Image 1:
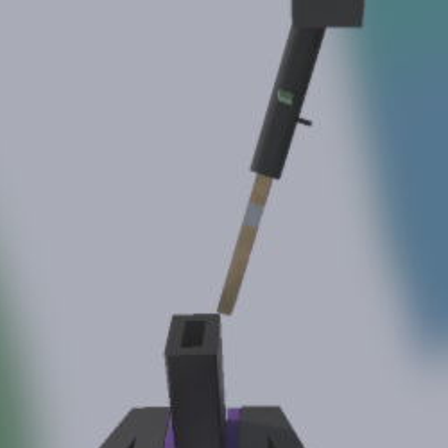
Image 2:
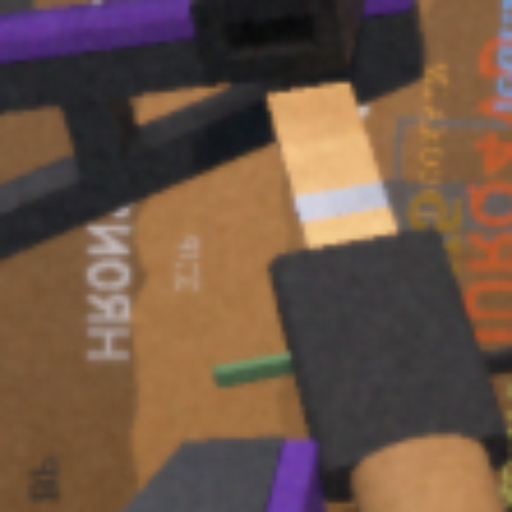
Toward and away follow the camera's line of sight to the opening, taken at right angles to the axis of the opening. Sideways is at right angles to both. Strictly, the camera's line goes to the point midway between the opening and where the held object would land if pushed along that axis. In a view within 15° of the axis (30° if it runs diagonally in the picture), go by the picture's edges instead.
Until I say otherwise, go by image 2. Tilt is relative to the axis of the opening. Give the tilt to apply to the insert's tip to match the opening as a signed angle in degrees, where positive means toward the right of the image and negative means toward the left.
+21°
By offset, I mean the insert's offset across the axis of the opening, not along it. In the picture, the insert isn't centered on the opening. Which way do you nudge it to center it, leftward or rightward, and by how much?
Leftward, 4 mm
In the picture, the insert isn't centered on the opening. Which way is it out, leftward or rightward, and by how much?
Rightward, 4 mm
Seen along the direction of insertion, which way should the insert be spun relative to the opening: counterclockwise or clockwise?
It should be spun counterclockwise.
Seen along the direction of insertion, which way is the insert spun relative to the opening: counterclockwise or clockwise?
It's spun clockwise.
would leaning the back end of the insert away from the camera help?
no
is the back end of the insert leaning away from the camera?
yes
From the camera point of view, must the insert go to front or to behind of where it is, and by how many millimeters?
To front, 2 mm
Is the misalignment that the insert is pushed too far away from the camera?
Yes
